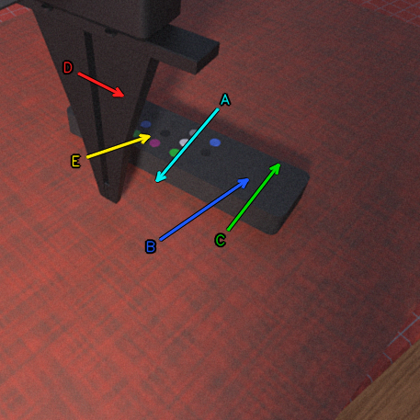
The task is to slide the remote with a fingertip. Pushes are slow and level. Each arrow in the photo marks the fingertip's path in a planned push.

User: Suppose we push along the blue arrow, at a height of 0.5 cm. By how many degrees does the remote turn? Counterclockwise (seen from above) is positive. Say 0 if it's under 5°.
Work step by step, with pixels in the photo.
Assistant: The push goes from (160, 239) to (247, 179).
In the photo, it goes mostly right.
The center of mass is at (179, 150). Projected to the push's height, it's at (178, 155).
The push's line passes below the center of mass.
Pushing right, below the center of mass, turns it counterclockwise.
Answer: 19
